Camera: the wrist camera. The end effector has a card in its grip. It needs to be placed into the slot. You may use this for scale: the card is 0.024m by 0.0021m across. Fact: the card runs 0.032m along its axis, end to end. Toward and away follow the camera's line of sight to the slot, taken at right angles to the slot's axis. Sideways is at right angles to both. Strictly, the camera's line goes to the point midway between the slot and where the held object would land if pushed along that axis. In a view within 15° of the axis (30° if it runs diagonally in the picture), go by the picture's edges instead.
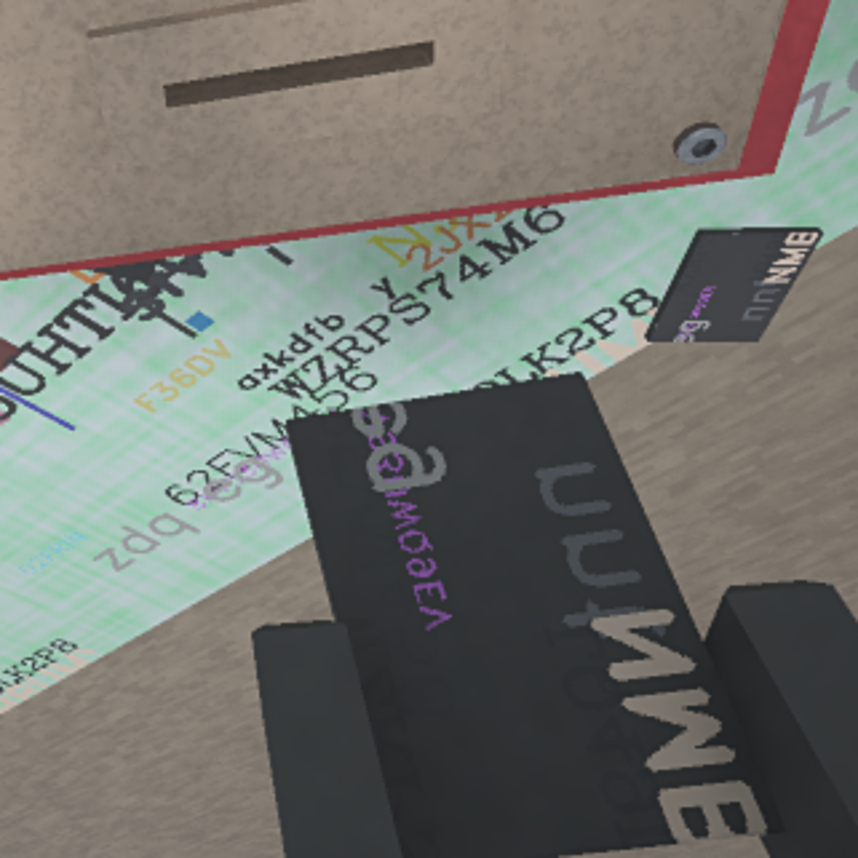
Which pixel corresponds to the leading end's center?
(429, 399)

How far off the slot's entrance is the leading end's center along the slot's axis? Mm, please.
24.7 mm

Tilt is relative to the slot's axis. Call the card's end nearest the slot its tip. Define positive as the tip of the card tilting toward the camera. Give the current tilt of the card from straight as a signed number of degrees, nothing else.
19

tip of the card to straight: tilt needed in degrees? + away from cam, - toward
+19°

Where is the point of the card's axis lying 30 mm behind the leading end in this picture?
(574, 818)

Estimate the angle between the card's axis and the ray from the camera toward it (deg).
71°

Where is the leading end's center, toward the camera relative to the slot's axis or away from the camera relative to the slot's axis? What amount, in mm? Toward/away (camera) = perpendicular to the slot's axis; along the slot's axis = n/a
Away, 18.9 mm

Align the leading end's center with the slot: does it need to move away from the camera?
No

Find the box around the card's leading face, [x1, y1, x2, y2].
[284, 370, 581, 427]

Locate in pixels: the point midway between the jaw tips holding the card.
(514, 643)

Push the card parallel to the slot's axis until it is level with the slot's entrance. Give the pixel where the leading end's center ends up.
(359, 215)

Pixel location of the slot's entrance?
(296, 75)

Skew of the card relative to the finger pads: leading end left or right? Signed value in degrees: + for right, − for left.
-3

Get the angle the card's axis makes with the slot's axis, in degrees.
19°
